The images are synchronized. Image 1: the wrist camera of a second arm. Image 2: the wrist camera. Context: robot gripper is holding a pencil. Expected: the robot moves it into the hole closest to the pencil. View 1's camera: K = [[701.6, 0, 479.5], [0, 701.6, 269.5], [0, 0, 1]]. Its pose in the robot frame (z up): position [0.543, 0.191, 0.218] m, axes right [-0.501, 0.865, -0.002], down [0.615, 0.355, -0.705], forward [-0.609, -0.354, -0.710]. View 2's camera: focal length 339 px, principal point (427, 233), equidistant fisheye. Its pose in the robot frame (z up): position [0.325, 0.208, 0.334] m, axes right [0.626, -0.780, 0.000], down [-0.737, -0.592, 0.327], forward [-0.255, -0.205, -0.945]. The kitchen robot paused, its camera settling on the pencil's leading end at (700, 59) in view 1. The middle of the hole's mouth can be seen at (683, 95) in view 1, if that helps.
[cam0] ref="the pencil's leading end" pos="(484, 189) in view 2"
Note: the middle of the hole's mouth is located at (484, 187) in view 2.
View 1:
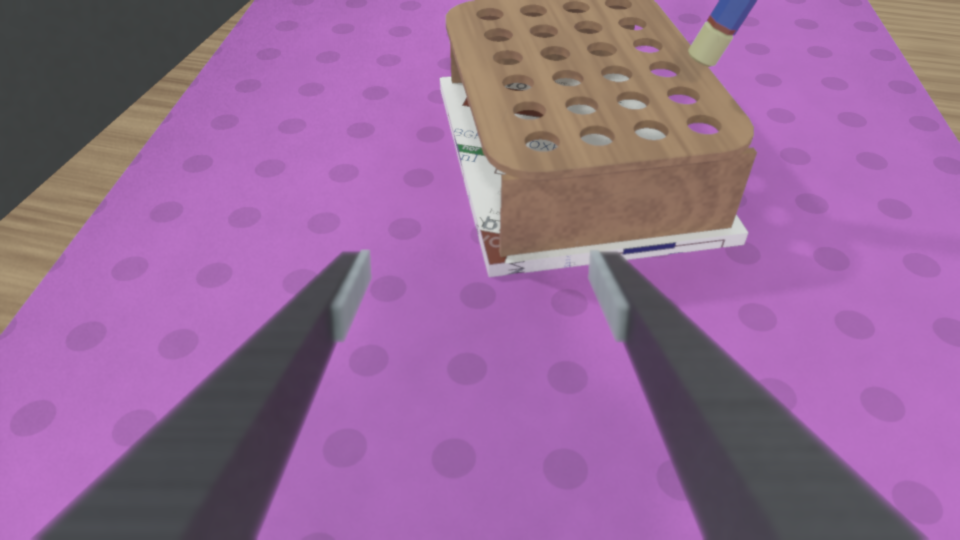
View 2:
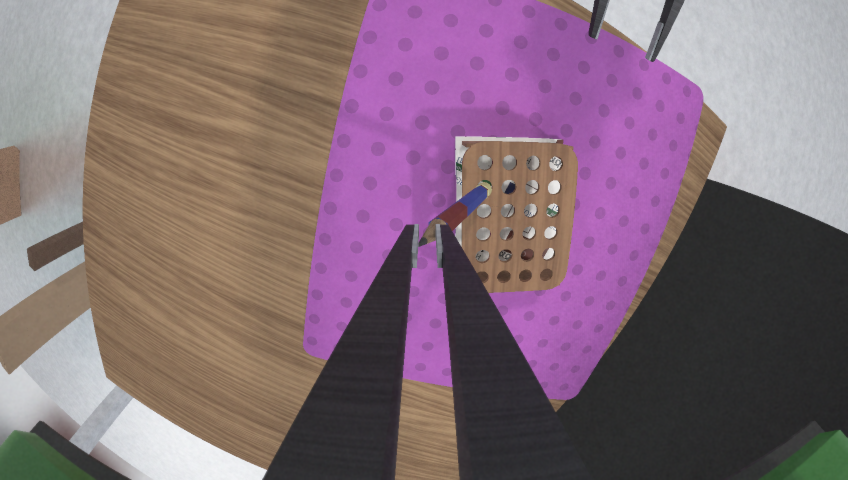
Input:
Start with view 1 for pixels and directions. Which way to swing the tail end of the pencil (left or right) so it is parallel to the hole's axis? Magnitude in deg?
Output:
left, 19°
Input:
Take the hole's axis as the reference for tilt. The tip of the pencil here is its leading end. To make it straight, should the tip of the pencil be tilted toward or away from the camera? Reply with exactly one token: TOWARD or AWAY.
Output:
AWAY
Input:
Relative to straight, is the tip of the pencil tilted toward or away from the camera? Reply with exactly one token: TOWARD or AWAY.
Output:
TOWARD
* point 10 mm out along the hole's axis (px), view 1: (689, 70)
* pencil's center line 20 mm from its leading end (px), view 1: (734, 6)
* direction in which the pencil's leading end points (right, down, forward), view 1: [-0.36, 0.69, 0.62]
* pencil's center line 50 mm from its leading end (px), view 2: (466, 204)
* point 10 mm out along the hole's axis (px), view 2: (487, 190)
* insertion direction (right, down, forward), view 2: [0.00, -0.33, 0.94]
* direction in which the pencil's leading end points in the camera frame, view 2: [0.37, -0.30, 0.88]
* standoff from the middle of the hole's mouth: 15 mm
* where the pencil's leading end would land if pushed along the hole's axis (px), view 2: (481, 185)
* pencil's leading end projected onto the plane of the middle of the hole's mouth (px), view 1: (691, 96)
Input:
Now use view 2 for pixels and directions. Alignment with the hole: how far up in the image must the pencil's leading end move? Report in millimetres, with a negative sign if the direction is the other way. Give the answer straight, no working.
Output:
-2
